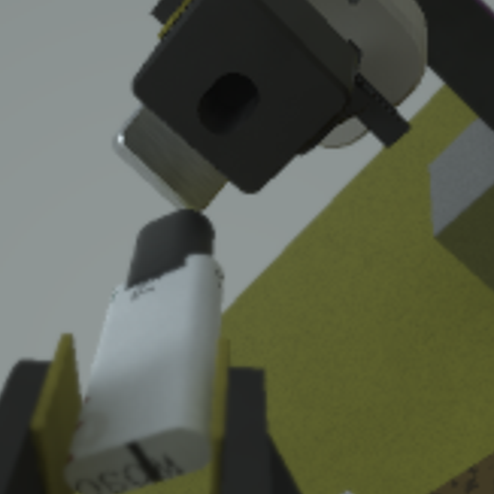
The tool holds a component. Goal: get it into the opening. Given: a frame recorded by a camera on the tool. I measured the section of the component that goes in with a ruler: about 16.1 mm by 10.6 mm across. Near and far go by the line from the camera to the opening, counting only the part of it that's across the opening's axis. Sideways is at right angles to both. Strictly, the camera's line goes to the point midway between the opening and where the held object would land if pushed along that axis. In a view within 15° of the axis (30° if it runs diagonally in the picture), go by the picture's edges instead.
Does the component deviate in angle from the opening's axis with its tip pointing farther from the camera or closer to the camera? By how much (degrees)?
Farther, 7°
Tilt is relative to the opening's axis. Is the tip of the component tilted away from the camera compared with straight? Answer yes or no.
yes
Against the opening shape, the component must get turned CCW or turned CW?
CCW
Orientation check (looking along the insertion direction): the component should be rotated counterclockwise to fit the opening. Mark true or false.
True
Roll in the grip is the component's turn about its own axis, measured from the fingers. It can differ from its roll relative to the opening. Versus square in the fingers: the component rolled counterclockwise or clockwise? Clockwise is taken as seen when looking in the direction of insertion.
Counterclockwise
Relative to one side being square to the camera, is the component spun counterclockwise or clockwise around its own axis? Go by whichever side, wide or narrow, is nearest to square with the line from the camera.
Counterclockwise
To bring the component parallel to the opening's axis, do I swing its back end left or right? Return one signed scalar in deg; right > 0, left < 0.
-7
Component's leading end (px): (175, 236)
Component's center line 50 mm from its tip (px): (148, 399)
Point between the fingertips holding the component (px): (148, 393)
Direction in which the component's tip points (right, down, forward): [0.06, -0.64, 0.77]
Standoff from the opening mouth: 67.7 mm
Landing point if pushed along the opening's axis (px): (234, 100)
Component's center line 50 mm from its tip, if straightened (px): (100, 410)
